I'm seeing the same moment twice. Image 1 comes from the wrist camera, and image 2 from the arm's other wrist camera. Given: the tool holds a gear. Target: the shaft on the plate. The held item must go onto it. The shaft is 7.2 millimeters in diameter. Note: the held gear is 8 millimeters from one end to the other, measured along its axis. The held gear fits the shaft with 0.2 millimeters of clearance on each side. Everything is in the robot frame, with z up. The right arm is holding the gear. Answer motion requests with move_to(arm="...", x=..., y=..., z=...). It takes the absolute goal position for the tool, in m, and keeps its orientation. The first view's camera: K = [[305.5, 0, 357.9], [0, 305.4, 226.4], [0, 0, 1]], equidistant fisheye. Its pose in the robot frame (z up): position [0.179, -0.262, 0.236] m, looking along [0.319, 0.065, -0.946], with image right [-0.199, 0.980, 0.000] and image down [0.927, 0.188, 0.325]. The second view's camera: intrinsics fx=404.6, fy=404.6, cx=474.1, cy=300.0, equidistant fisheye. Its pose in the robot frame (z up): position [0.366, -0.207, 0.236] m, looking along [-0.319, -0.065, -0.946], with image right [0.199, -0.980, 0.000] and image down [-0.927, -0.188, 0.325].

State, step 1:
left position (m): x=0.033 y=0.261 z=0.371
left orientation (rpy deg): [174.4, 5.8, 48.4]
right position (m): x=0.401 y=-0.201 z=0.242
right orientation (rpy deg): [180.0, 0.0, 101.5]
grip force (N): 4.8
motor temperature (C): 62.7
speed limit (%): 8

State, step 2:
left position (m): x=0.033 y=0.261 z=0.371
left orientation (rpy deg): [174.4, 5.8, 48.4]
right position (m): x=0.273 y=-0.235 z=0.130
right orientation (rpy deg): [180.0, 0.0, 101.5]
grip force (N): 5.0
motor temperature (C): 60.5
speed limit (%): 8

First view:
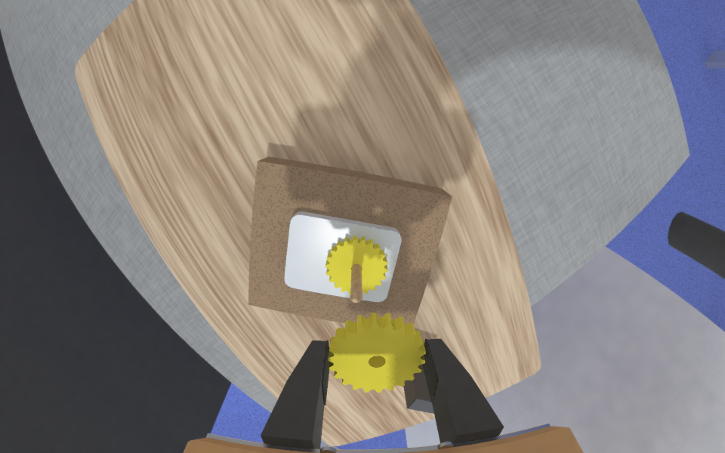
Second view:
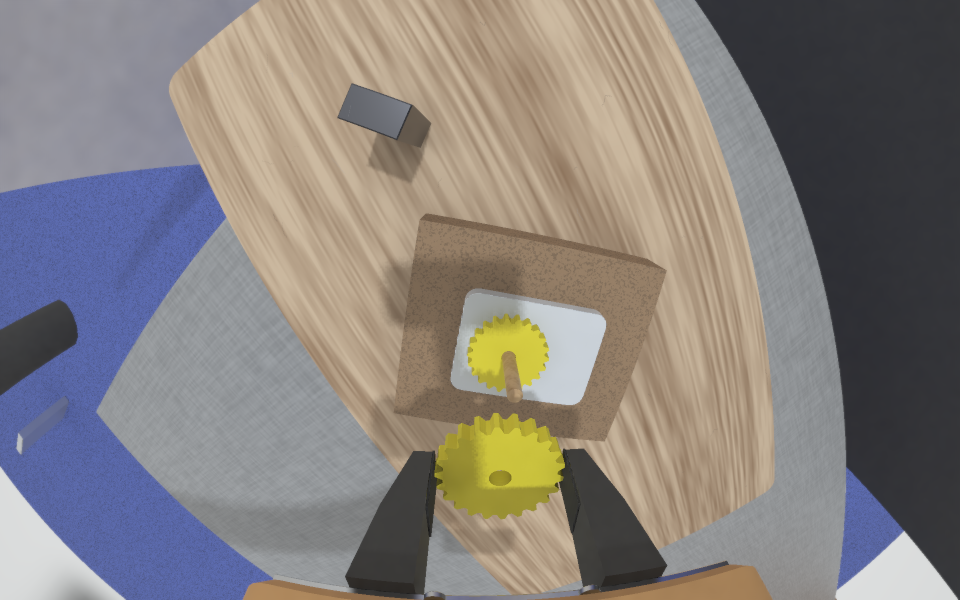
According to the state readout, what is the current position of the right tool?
x=0.273 y=-0.235 z=0.130

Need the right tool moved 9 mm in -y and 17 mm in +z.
move_to(arm="right", x=0.273, y=-0.244, z=0.147)

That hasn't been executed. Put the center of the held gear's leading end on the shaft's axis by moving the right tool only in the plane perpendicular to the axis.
move_to(arm="right", x=0.274, y=-0.244, z=0.130)

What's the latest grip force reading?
5.0 N
